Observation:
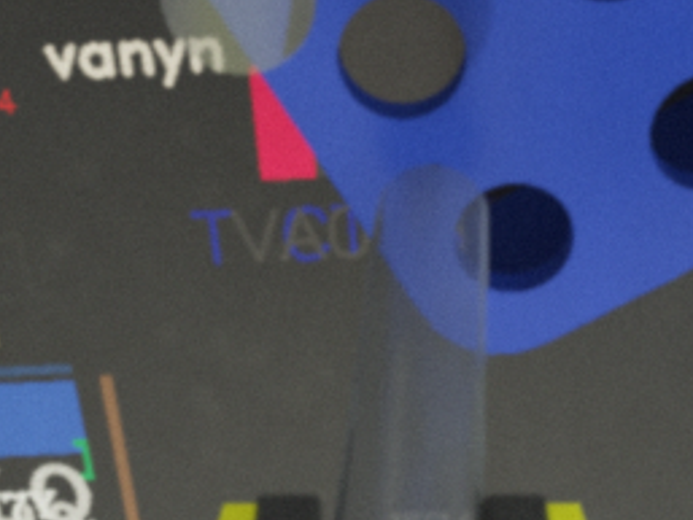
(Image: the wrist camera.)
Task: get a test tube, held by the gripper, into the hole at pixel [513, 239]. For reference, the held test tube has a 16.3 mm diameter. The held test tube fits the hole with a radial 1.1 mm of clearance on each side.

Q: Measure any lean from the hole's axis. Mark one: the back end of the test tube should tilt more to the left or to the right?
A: right
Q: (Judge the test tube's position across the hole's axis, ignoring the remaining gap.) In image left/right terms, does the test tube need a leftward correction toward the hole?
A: No
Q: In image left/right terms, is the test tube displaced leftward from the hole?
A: Yes
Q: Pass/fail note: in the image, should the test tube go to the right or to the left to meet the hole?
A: To the right
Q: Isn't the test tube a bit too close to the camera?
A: Yes
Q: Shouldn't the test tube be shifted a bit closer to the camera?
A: No
